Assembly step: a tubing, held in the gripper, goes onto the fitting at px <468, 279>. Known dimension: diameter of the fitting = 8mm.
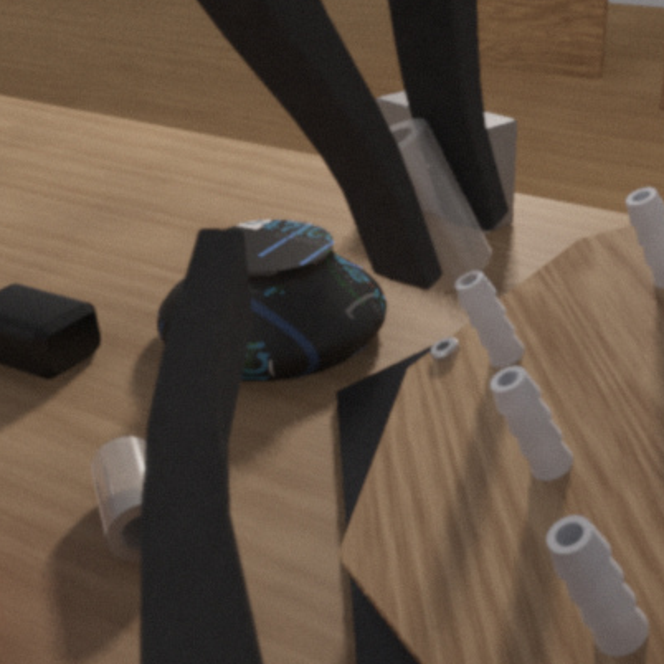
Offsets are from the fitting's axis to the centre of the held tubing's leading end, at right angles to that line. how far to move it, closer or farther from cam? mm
farther, 26 mm
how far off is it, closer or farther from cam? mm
closer, 26 mm
